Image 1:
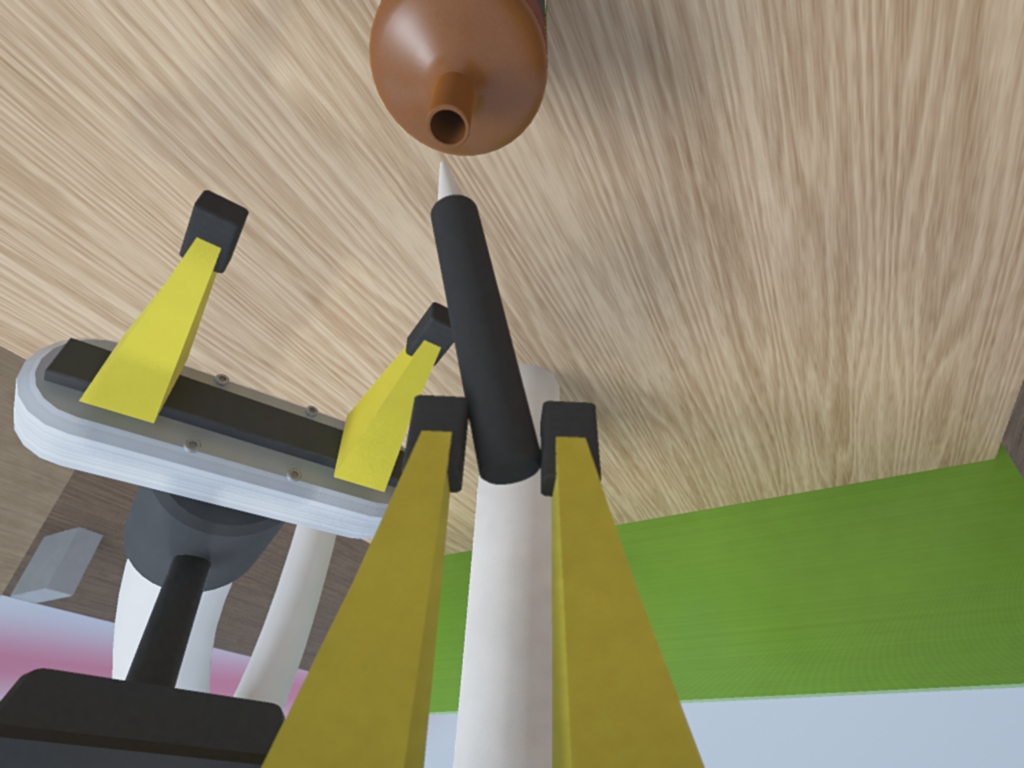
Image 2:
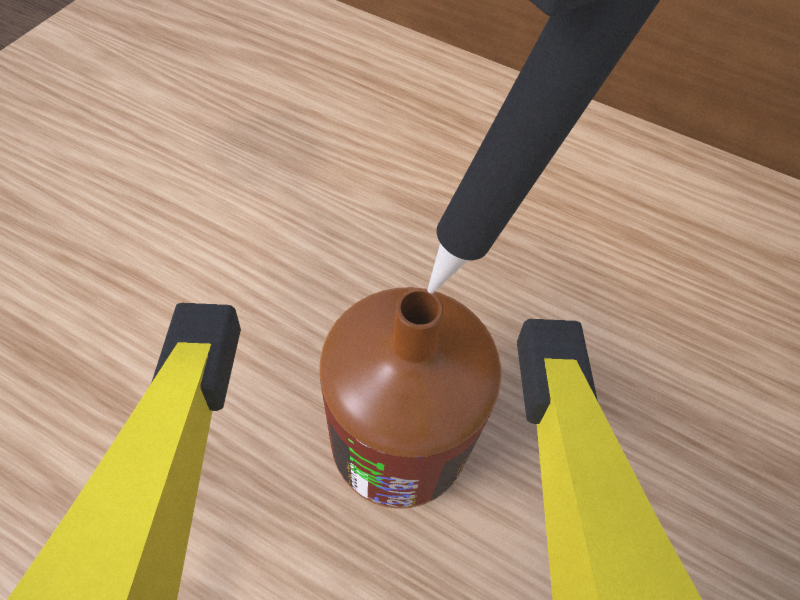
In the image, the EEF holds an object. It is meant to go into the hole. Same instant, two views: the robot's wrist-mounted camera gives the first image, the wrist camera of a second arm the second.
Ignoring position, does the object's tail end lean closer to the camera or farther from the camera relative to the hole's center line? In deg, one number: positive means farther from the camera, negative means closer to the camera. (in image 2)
5
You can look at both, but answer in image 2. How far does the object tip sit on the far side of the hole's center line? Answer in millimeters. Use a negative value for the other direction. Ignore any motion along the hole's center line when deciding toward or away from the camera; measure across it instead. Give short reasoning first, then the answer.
Image 2: tip at [430, 290], hole at [419, 307]
Image 1: tip at [443, 163], hole at [447, 127]
Let g be the gap along the axis, d the offset away from image 2's camera, and s the offset to the right in image 2
s ≈ 2.2 mm
In image 2 it looks 4.9 mm out along the axis: 0.51 g + 0.86 d - 0.01 s = 4.9
In image 1 it looks 9.8 mm out along the axis: 0.47 g - 0.79 d + 0.39 s = 9.8
Solving: g = 14.3 mm, d = -2.8 mm
Answer: -2.8
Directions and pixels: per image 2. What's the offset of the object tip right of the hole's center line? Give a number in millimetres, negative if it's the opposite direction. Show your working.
Tip at [430, 290], hole at [419, 307]
Gap along the axis ≈ 14.3 mm
Pushed straight in, it lands at [426, 317]
Its miss has a component of 7.9 px right
Scale that way ≈ 3.56 px/mm
Offset = 7.9 / 3.56 = 2.2 mm
Answer: 2.2
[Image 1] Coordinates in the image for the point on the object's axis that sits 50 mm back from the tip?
[471, 289]
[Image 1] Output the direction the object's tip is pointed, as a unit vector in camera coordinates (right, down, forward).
[-0.21, -0.83, 0.51]
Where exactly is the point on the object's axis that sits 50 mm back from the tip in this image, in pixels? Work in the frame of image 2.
[517, 148]
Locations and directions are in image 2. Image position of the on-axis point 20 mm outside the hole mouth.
[425, 268]
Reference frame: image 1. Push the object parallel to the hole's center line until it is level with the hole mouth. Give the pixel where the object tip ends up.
[448, 138]
